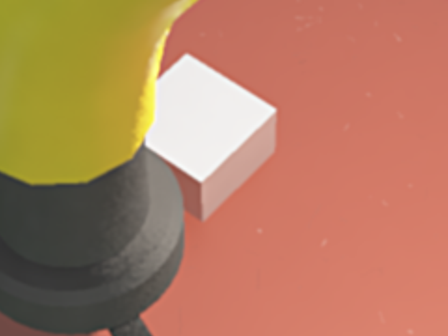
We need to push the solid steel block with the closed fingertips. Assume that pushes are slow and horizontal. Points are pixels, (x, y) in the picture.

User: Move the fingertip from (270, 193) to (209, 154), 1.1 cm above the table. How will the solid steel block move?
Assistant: It slides along with almost no turn.
